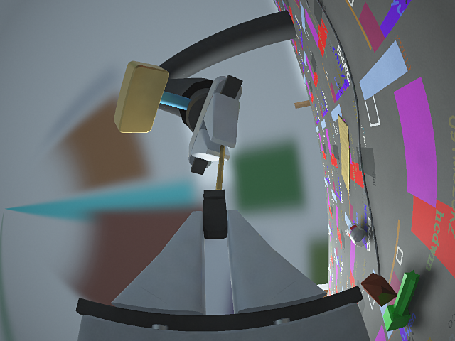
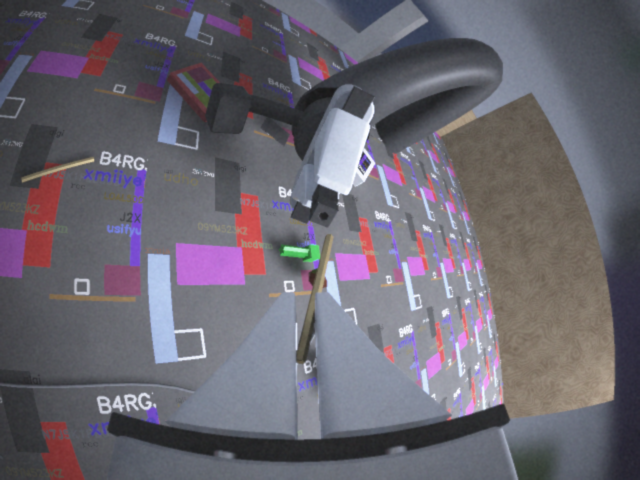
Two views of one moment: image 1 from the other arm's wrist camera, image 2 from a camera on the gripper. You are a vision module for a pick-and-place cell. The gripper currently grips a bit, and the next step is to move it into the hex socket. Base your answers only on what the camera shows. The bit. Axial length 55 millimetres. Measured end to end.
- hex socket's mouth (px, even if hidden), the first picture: (214, 196)
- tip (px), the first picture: (218, 190)
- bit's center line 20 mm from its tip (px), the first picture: (220, 167)
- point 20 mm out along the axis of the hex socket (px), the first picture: (213, 173)
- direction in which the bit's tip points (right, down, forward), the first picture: [-0.04, 0.65, -0.76]
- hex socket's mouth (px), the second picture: (323, 216)
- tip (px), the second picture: (329, 236)
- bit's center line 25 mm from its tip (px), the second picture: (318, 283)
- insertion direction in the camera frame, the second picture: [0.05, -0.63, 0.77]
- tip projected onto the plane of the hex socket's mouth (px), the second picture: (329, 223)
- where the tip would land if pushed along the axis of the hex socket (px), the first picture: (219, 202)

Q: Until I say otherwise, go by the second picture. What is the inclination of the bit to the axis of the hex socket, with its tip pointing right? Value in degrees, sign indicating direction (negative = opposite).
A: +7

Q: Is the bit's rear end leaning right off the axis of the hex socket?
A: no

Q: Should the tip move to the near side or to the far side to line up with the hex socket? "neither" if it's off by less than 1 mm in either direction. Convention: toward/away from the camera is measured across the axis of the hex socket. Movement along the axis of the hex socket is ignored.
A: near side

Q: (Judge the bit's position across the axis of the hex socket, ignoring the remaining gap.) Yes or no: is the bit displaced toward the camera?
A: No

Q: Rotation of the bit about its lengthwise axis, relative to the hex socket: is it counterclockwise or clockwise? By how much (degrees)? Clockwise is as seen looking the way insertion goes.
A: Unclear from this view: probably between 33° clockwise and 2° counterclockwise. A closer look or another angle would help.

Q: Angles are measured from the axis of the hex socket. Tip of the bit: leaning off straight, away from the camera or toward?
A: Toward

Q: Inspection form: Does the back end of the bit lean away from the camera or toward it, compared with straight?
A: The back end leans 4° away from the camera.

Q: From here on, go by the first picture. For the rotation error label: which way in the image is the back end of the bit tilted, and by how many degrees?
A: Right, 6°

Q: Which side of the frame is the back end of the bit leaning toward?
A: Right

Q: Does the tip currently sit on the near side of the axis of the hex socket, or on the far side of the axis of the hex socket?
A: far side

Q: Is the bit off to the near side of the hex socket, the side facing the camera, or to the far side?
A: far

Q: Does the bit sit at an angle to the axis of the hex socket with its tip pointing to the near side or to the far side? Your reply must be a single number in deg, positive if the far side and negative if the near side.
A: +5

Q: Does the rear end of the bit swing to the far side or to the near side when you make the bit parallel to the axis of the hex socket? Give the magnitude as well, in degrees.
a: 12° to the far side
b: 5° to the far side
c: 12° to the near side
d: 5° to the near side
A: b
